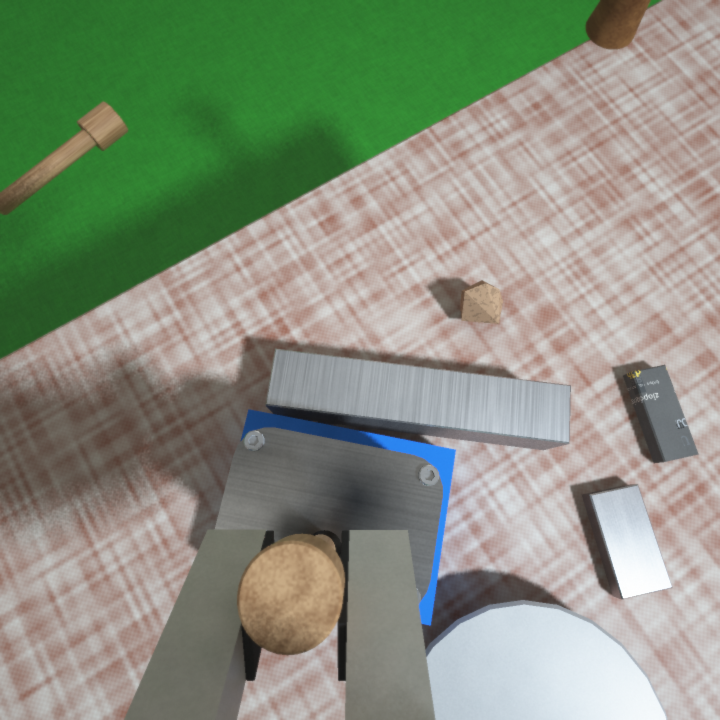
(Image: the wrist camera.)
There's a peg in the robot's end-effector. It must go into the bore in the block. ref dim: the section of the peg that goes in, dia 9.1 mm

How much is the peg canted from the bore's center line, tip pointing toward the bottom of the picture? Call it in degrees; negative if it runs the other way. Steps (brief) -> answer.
Tip at x=320, y=549
50 mm back along its center line: x=304, y=574
If it were straight, that would be at x=304, y=574
The difference has a component of 0.0 px toward the bottom of the picture
At about 5.16 px/mm, that's 0.0 / 5.16 = 0.0 mm
Its tail end leans asin(0.0 / 50) = 0° that way
Final answer: 0
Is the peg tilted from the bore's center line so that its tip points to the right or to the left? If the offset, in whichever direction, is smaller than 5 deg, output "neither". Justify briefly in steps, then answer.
Tip at x=320, y=549
50 mm back along its center line: x=304, y=574
If it were straight, that would be at x=304, y=574
The difference has a component of 0.0 px to the left
At about 4.81 px/mm, that's 0.0 / 4.81 = 0.0 mm
Its tail end leans asin(0.0 / 50) = 0° that way
Final answer: neither
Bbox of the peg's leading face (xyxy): [309, 538, 331, 561]
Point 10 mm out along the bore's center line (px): x=321, y=552
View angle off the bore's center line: 6 deg
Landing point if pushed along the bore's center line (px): x=320, y=549
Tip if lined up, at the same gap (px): x=323, y=549
